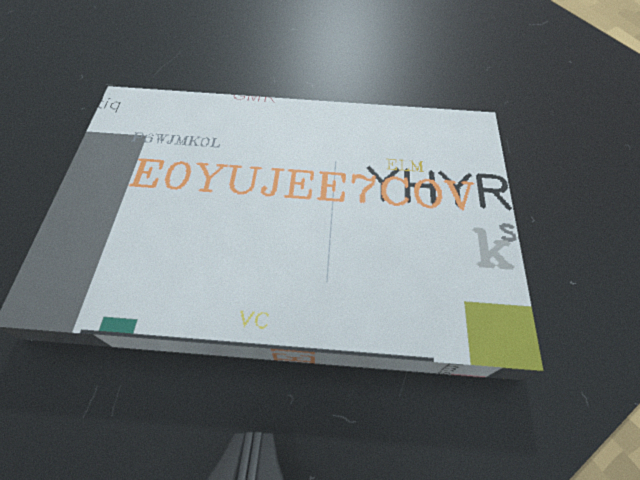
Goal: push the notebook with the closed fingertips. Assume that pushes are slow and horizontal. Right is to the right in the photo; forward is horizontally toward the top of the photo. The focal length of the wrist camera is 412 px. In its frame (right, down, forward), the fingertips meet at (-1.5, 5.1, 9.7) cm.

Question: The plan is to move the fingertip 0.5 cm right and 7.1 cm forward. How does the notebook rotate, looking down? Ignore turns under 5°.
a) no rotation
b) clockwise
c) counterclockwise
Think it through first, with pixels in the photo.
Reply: The push goes from (255, 455) to (288, 204).
In the photo, it goes mostly up.
The center of mass is at (286, 212).
The push's line passes through the center of mass.
Pushing up, through the center of mass, slides it with almost no turn.
Answer: a

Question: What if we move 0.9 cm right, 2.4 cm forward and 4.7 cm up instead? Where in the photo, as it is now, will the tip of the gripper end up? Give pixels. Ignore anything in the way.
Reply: (287, 279)
